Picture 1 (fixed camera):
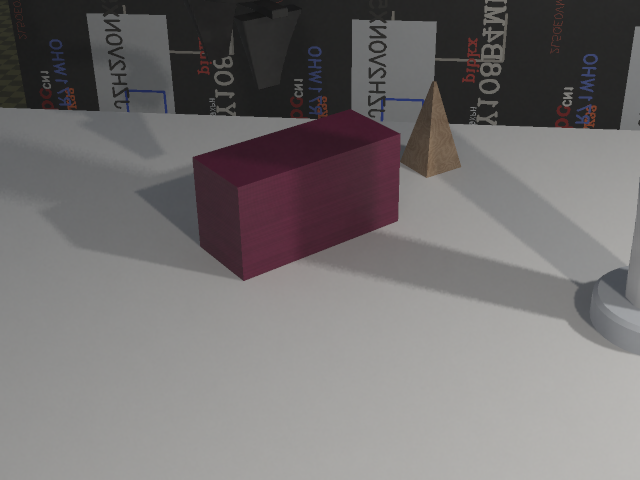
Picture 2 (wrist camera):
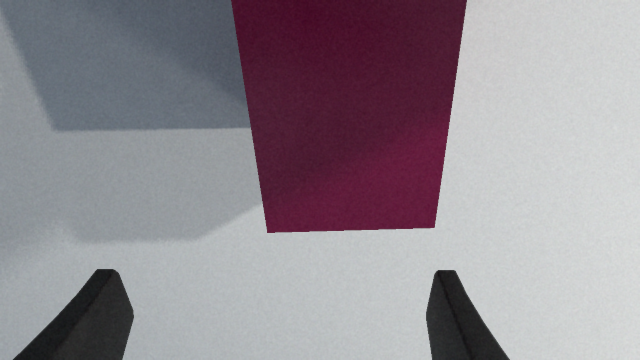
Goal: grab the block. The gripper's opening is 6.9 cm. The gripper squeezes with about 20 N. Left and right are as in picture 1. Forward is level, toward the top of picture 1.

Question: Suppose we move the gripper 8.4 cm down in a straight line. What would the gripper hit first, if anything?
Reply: The block
